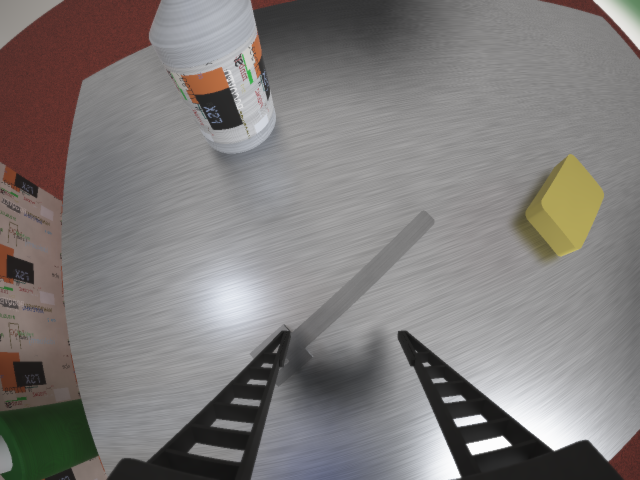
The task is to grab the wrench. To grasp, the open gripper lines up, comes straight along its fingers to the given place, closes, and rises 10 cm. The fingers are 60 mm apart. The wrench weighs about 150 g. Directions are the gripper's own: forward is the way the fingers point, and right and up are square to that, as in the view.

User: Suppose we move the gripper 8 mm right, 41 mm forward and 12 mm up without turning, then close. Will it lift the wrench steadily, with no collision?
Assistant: No

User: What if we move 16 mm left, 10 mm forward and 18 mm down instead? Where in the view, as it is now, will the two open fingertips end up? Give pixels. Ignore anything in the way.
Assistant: (268, 351) and (366, 353)

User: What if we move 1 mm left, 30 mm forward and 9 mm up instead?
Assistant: (293, 301) and (386, 301)

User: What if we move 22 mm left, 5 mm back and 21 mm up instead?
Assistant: (247, 300) and (361, 302)

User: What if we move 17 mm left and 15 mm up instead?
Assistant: (260, 307) and (370, 309)

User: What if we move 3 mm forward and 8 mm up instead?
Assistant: (290, 320) and (397, 320)
